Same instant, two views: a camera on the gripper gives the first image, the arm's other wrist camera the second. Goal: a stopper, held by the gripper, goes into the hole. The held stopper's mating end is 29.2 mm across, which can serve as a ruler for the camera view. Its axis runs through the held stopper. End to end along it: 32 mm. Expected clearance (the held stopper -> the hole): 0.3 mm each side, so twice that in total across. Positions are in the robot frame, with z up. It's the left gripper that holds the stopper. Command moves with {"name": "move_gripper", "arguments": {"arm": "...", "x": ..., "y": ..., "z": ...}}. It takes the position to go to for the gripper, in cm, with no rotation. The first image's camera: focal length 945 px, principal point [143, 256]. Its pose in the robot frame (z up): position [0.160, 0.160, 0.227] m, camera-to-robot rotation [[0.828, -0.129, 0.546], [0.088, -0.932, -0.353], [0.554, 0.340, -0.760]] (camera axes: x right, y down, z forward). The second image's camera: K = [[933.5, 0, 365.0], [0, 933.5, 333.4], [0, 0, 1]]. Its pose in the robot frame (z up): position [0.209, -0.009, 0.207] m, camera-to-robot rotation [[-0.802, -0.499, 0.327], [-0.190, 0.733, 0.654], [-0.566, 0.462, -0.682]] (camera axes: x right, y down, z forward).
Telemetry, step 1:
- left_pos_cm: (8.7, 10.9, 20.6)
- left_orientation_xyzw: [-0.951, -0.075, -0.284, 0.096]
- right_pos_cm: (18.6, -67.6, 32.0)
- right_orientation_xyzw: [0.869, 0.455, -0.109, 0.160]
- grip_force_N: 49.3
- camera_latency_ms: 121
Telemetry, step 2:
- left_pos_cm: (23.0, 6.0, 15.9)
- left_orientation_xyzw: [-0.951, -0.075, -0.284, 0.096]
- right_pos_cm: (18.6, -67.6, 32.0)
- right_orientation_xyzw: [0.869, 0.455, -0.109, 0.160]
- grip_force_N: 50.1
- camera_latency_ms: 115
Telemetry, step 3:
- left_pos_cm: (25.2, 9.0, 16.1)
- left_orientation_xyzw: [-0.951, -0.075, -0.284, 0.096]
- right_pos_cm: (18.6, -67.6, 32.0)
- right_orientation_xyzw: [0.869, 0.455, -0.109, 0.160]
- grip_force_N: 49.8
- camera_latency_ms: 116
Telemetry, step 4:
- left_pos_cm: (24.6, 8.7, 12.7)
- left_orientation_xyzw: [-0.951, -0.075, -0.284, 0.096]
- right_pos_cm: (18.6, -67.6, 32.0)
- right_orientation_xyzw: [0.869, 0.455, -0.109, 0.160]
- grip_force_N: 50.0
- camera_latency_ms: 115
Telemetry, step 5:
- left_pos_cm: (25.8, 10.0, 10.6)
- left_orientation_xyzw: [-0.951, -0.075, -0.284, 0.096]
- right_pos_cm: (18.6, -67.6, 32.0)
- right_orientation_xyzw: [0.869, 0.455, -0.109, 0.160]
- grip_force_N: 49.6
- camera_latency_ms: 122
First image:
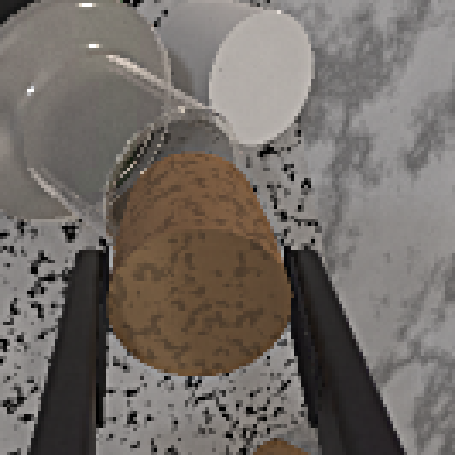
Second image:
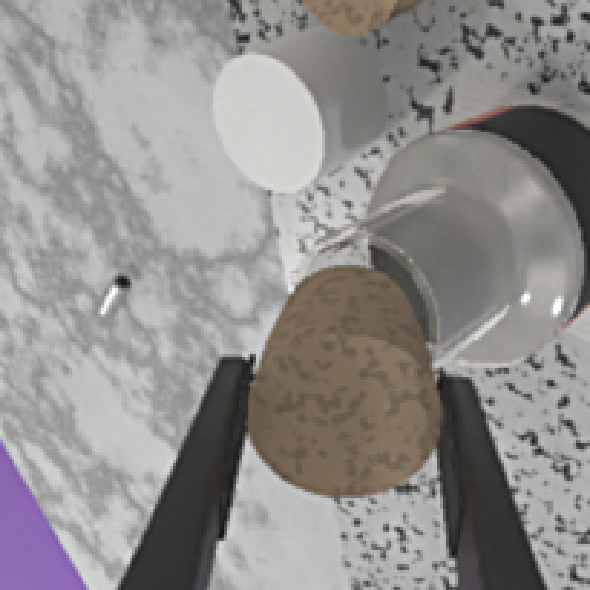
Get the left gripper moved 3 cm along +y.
{"name": "move_gripper", "arguments": {"arm": "left", "x": 25.8, "y": 13.0, "z": 10.6}}

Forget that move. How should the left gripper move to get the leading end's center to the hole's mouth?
{"name": "move_gripper", "arguments": {"arm": "left", "x": 25.9, "y": 10.2, "z": 9.9}}
